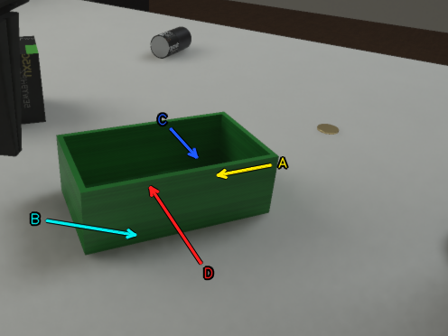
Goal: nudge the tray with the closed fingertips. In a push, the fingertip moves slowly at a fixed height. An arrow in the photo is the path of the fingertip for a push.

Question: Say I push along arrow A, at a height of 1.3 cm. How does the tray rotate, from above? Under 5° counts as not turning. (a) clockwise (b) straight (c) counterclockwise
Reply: b
